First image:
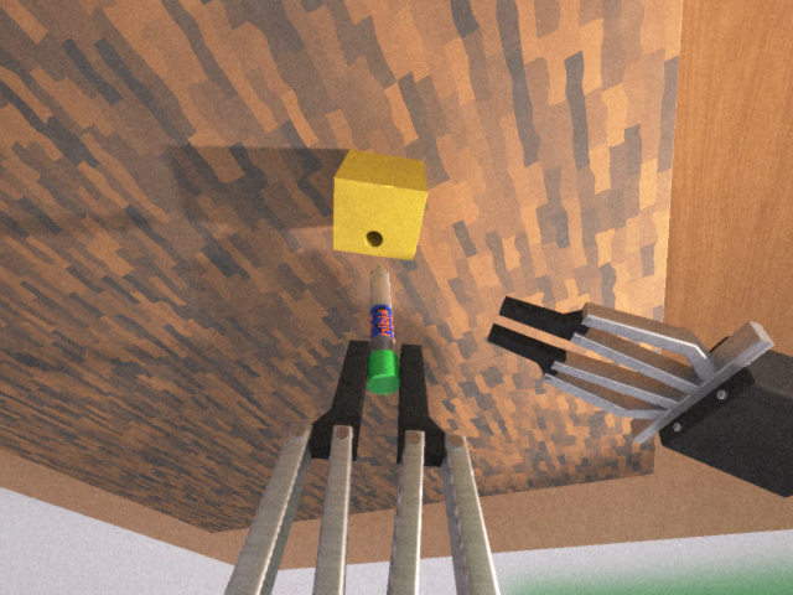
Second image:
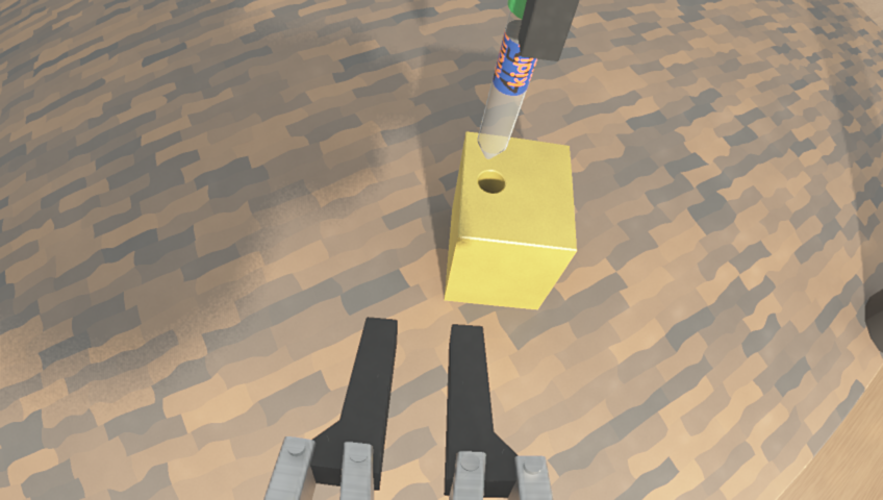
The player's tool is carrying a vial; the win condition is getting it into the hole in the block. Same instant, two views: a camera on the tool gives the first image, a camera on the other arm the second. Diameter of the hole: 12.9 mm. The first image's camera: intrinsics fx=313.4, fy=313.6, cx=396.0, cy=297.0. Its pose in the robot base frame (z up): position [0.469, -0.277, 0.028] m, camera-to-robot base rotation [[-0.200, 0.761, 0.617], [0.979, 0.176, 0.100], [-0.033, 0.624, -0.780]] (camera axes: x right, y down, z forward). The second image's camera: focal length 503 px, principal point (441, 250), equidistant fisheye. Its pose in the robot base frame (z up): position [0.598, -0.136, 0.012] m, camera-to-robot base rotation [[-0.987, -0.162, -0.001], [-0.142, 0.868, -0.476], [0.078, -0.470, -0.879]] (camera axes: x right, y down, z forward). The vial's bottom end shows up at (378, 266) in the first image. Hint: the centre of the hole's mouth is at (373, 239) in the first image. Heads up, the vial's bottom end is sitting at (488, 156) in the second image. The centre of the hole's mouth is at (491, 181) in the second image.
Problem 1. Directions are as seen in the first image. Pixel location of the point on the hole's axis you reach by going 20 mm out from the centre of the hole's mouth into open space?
(371, 253)
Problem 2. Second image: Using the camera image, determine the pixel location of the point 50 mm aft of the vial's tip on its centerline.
(512, 75)
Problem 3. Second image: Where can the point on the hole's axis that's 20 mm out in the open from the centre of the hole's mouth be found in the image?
(499, 154)
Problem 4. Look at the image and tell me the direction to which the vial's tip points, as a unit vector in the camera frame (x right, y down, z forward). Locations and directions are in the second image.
[-0.08, 0.38, 0.92]
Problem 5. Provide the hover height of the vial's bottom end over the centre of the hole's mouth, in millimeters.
25.9 mm
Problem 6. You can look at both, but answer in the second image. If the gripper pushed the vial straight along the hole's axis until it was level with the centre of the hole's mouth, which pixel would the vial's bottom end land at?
(479, 191)
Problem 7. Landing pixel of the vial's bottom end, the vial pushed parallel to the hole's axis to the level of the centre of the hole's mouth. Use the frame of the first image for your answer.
(381, 247)
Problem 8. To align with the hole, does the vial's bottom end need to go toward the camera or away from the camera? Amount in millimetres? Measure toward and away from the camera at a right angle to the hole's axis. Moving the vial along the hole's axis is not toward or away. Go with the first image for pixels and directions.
Toward, 5.3 mm
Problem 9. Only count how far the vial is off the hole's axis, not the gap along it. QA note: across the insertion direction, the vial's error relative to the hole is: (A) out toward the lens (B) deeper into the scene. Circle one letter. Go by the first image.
B
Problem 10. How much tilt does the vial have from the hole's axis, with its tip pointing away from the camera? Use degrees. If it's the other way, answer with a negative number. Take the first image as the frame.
1
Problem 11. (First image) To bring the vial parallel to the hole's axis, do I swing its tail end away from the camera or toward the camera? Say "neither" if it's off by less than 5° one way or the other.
neither
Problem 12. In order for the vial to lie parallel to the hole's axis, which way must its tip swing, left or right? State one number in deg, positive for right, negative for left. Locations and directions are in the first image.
6
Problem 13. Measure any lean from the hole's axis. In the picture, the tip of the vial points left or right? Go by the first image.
left
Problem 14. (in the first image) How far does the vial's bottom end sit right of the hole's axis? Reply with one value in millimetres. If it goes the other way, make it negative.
6.6
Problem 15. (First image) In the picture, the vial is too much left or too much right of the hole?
Too much right
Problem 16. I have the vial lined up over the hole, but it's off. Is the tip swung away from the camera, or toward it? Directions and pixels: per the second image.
Away from the camera.
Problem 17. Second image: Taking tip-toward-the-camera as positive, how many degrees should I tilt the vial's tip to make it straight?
5 degrees
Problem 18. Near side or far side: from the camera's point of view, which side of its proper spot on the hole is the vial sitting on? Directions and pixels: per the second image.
Near side
